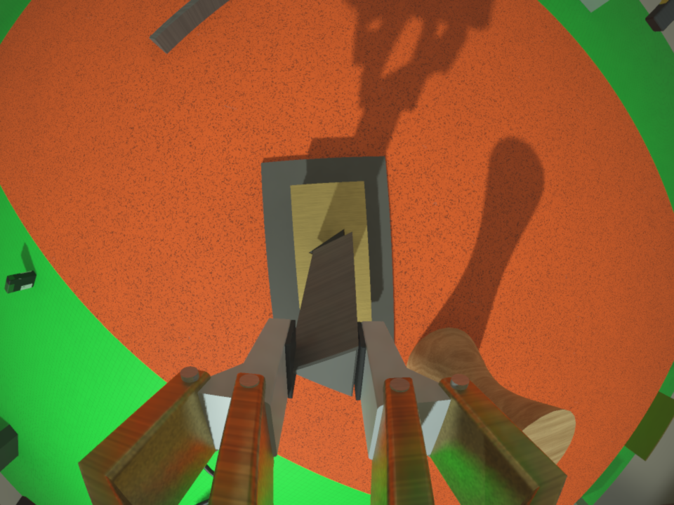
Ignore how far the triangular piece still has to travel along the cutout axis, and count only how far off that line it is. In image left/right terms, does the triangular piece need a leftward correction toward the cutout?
Yes

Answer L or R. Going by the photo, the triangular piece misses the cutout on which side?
R

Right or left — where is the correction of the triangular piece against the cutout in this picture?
Left

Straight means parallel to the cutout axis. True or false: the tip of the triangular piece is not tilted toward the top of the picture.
False

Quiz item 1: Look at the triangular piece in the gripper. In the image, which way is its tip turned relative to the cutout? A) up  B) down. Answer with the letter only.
A

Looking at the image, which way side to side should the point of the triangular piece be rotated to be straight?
Left

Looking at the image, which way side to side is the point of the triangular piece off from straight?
Right

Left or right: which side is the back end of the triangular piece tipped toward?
Left

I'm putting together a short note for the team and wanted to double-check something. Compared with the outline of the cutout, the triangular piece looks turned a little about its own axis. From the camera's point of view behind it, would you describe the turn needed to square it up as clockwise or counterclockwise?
Counterclockwise
